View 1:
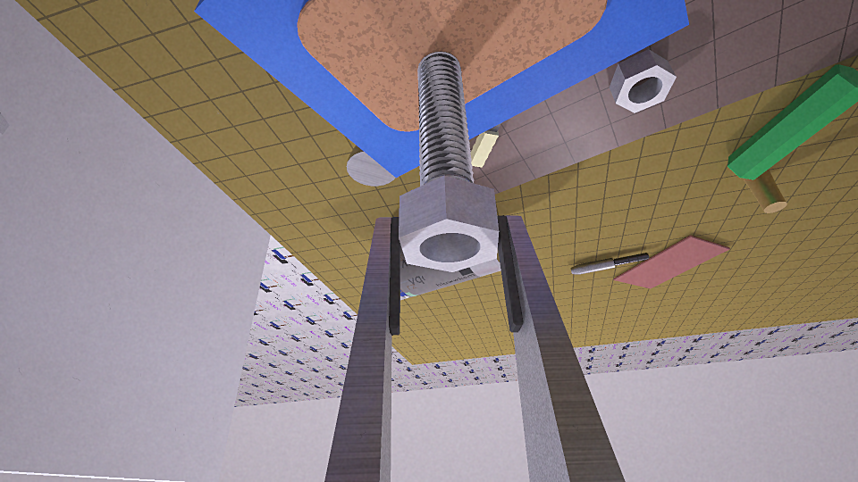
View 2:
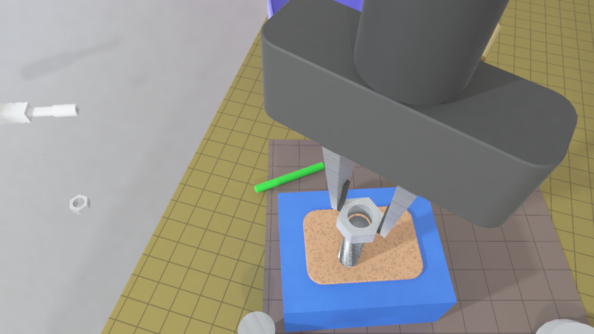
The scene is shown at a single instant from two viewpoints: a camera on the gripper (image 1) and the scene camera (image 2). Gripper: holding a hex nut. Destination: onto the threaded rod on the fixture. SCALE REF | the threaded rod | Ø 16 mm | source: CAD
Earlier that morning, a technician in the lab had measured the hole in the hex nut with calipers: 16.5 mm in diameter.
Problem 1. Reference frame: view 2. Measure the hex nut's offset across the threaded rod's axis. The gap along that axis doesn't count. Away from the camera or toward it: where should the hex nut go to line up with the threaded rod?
Away from it

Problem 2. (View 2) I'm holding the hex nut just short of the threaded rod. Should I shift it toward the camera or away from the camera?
I should shift it away from the camera.

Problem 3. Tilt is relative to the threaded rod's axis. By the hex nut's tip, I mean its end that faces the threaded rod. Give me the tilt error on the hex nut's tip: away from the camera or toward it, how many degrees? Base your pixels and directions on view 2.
Away from the camera, 2°

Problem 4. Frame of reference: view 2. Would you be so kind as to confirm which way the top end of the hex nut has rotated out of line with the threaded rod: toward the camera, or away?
Toward
